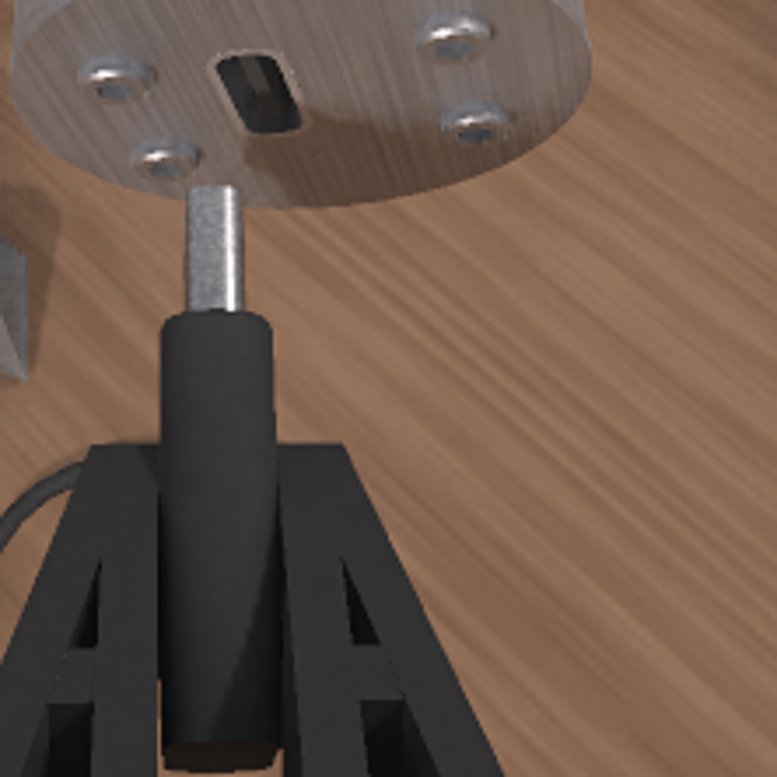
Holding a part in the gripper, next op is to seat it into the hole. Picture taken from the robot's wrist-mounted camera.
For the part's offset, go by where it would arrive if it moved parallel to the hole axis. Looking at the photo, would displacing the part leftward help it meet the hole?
No
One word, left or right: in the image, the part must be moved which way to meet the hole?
right
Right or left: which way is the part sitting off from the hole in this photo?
left
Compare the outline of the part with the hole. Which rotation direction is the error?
Clockwise
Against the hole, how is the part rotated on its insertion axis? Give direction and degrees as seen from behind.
Clockwise 15.0°
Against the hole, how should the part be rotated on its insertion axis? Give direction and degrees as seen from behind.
Anticlockwise 15.0°
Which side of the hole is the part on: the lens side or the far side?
the far side
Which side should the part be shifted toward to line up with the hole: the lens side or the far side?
the lens side
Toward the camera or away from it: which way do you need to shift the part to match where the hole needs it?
Toward
